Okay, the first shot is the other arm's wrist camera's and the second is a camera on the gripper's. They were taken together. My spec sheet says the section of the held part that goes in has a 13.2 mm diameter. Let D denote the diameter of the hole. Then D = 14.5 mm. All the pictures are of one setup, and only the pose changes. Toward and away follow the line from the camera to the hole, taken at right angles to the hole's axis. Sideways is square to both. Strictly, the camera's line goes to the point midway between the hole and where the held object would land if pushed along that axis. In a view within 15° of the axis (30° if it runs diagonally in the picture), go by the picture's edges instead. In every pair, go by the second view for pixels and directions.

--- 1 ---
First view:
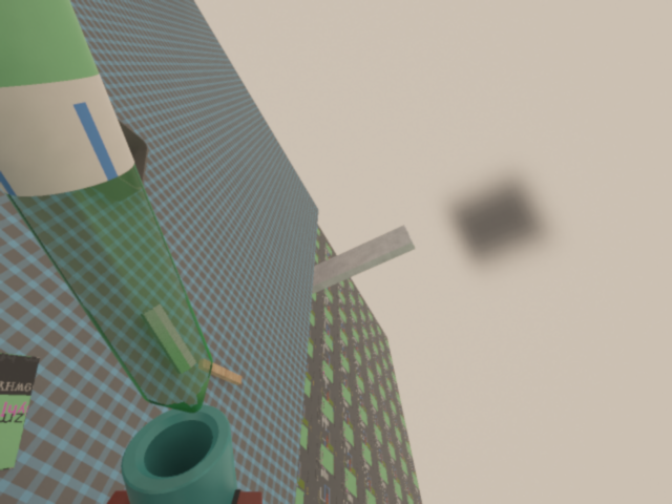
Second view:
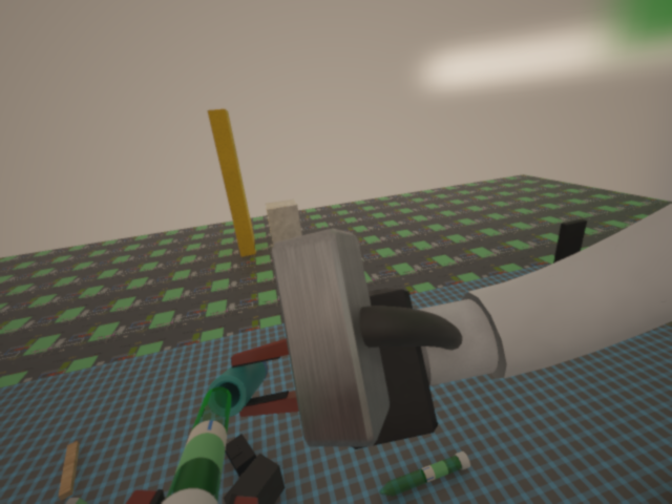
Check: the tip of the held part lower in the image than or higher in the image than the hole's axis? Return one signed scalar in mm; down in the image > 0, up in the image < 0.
-6.1
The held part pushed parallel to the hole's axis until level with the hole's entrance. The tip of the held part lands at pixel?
(227, 385)
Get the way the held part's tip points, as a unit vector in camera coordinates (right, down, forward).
[-0.26, 0.09, 0.96]

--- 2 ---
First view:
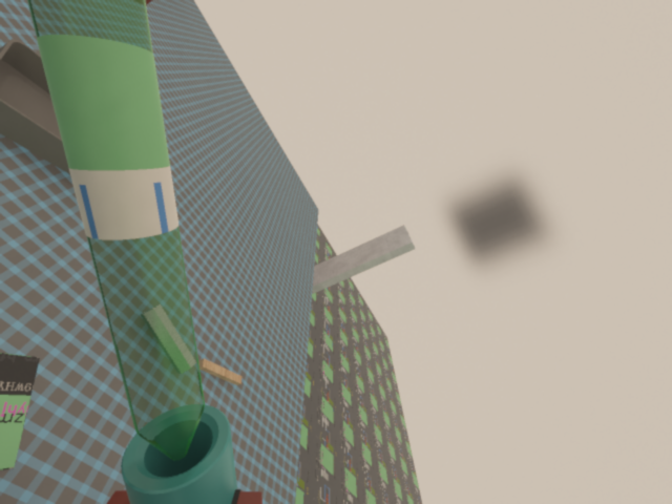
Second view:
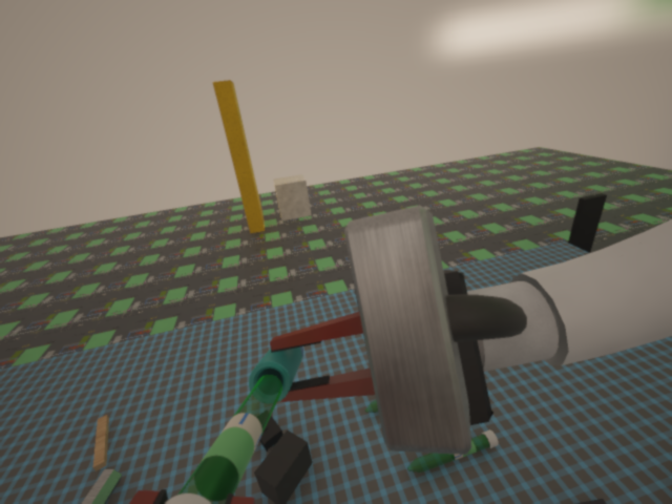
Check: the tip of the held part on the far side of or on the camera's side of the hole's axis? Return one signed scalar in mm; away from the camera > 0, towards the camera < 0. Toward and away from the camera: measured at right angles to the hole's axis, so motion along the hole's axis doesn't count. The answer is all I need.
-3.2
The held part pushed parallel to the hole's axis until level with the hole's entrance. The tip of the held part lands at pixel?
(274, 378)
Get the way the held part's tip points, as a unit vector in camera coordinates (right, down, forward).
[0.03, 0.02, 1.00]

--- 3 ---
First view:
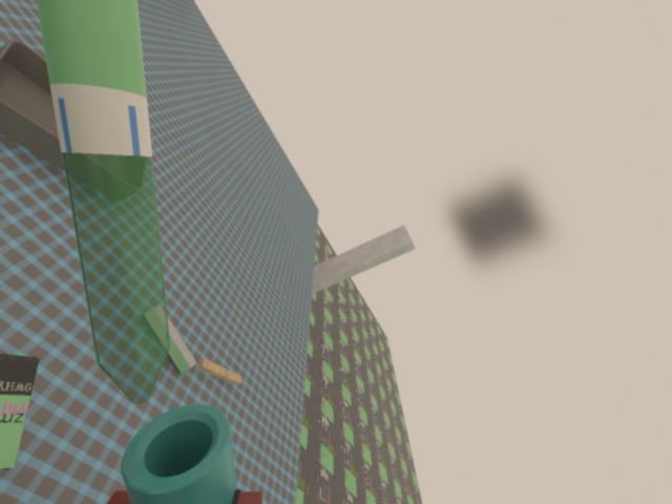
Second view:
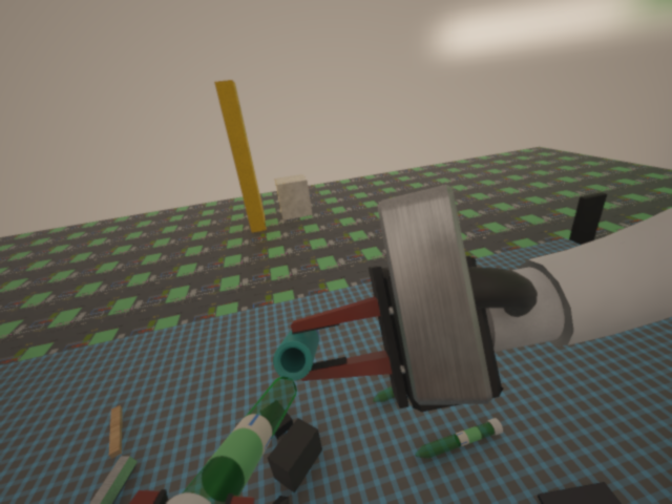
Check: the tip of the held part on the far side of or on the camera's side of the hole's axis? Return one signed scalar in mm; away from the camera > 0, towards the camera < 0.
6.1
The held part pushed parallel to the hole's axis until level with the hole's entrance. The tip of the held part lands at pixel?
(293, 373)
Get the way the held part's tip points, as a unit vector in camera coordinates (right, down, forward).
[0.11, 0.03, 0.99]

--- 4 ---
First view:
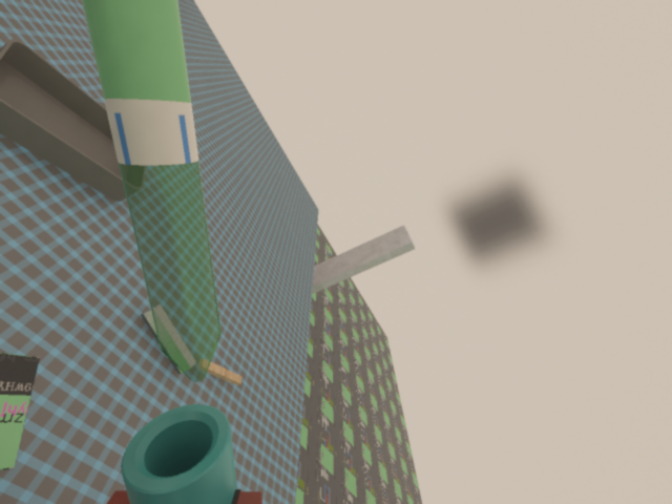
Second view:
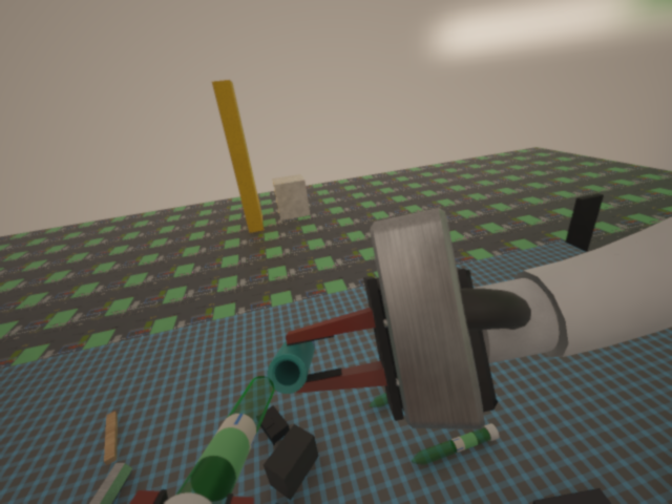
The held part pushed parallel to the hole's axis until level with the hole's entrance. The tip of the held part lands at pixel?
(270, 373)
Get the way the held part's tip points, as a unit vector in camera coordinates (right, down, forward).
[-0.02, 0.03, 1.00]

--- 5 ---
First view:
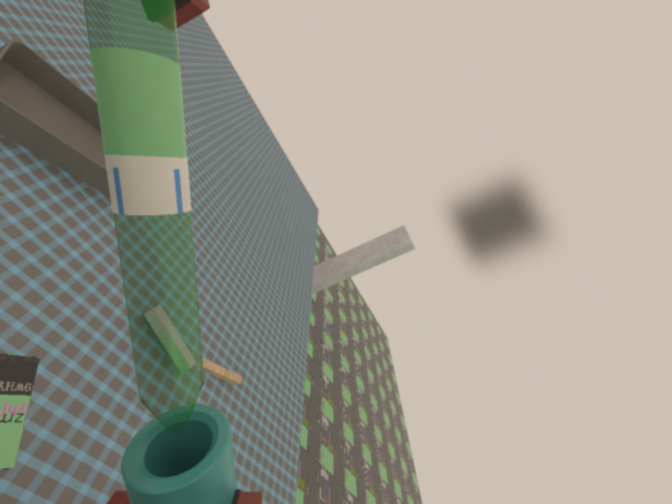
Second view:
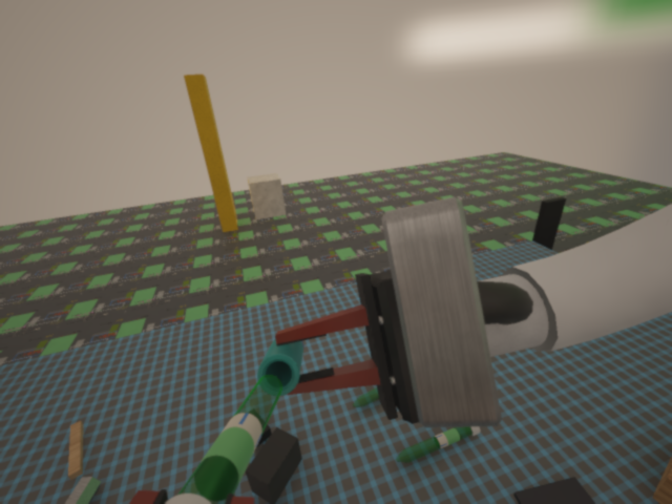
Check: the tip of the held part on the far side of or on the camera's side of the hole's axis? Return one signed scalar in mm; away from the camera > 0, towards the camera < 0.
2.0
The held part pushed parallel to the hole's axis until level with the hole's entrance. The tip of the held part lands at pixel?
(274, 378)
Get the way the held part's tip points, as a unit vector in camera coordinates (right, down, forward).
[0.03, 0.02, 1.00]
